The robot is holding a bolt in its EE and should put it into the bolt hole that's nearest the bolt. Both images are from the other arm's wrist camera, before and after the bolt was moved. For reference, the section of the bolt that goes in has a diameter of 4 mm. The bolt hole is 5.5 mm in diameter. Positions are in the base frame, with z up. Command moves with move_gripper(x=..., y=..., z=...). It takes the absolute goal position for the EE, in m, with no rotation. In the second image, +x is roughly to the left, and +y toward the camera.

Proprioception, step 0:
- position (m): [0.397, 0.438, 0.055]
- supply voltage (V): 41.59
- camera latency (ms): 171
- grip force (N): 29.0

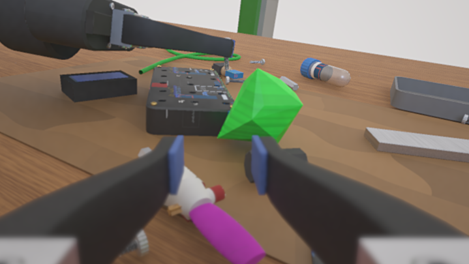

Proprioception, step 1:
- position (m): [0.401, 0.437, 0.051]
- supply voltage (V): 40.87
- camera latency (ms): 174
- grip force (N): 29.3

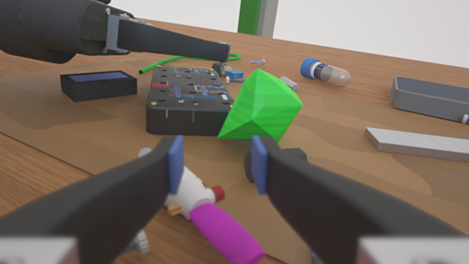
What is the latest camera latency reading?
174 ms
